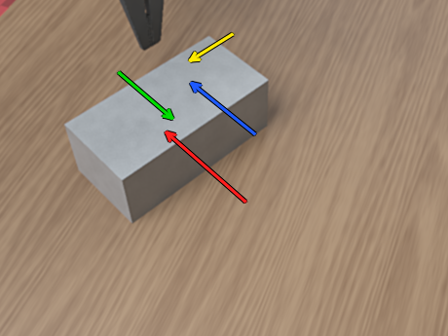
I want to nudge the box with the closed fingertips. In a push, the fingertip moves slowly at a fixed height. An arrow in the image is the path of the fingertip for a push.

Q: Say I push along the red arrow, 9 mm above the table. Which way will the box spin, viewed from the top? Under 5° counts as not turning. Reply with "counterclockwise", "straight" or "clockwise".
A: straight
